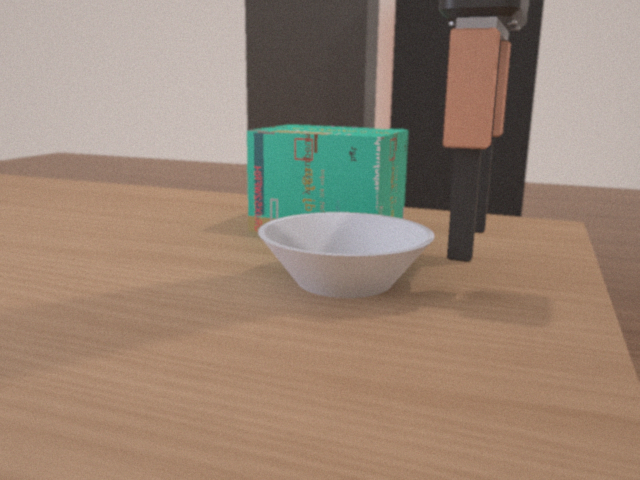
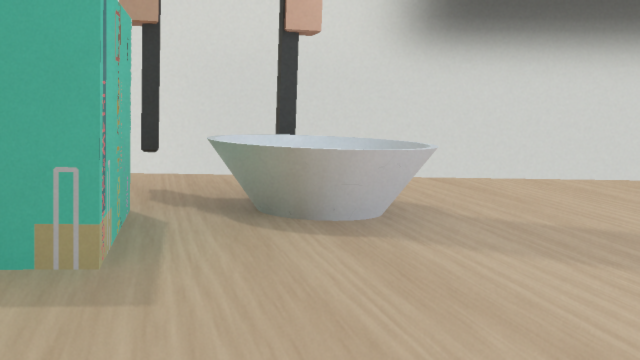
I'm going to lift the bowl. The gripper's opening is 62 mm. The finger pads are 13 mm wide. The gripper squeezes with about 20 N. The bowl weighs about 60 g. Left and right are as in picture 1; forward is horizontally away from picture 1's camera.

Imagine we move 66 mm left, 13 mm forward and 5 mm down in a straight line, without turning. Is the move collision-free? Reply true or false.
false
